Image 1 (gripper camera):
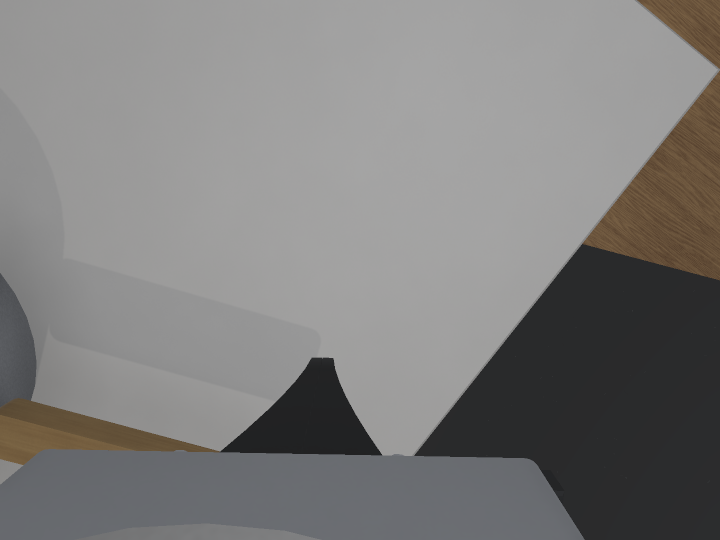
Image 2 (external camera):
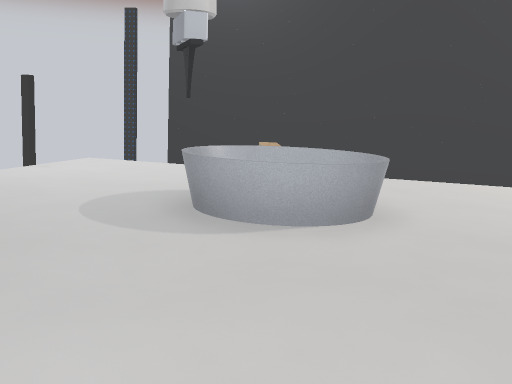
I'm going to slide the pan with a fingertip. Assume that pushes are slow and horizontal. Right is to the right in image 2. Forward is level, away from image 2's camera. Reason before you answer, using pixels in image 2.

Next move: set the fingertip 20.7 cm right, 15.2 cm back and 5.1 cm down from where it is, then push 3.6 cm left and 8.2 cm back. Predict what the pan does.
Center of mass: (282, 187)
Path: (387, 159) to (366, 167)
Looking along the push, its line passes 7.1 cm left of the center of mass.
Pushing on the left turns it clockwise.
Answer: It slides, and turns clockwise by about 25° (seen from above).
